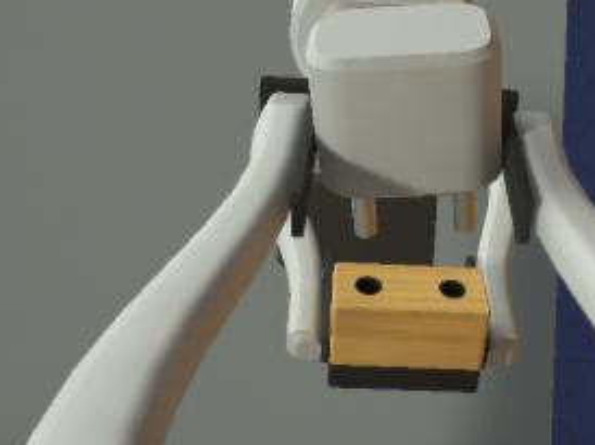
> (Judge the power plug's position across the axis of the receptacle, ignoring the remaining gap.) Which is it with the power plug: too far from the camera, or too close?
Too close to the camera, 16.4 mm.
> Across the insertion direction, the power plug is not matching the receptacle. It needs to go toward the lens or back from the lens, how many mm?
Back from the lens, 16.4 mm.
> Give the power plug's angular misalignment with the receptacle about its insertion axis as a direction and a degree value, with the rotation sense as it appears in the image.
clockwise 3 deg
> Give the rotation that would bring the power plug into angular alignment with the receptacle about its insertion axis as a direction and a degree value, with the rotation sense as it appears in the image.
anticlockwise 3 deg
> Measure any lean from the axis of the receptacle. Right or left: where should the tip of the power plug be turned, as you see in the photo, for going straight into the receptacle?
left
